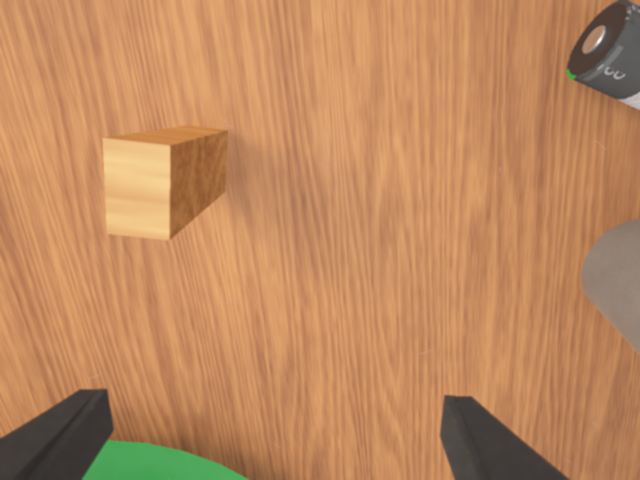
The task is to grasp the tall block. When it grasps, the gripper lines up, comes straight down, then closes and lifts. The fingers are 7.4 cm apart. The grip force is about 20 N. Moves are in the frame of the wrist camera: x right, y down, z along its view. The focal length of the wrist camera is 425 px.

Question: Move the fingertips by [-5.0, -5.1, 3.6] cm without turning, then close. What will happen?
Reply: The fingers miss it, and close on air.
